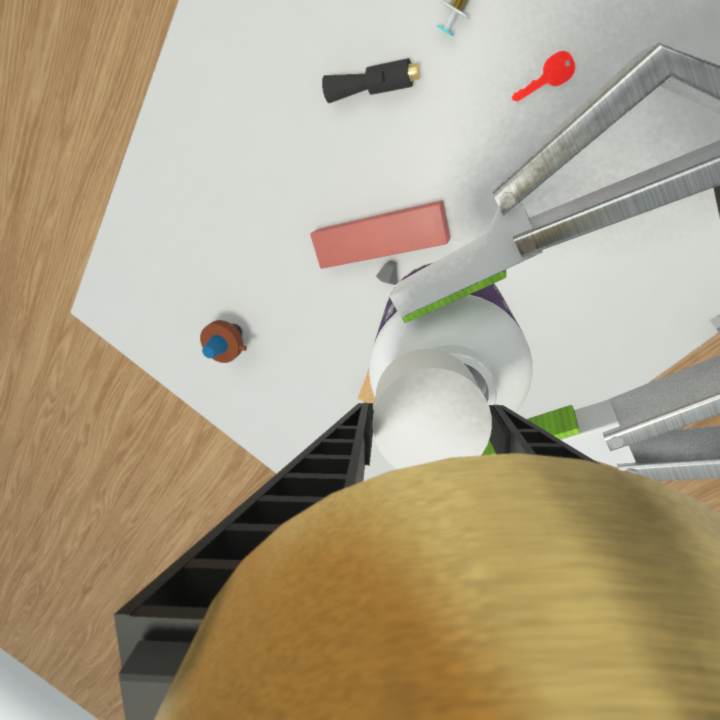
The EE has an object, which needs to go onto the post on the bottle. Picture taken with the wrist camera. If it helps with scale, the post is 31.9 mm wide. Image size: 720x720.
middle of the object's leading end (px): (426, 397)
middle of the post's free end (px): (451, 395)
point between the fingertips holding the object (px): (429, 418)
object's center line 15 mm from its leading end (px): (429, 412)
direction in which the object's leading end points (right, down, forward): [0.06, -0.24, 0.97]
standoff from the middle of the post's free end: 2.6 mm
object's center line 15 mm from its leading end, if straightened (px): (425, 417)
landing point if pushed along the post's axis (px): (426, 394)
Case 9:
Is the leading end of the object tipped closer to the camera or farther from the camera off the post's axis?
farther
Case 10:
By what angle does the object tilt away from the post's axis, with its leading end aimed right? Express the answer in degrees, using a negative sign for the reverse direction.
-4
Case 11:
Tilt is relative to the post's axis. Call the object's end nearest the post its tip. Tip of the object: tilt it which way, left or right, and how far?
4° to the right
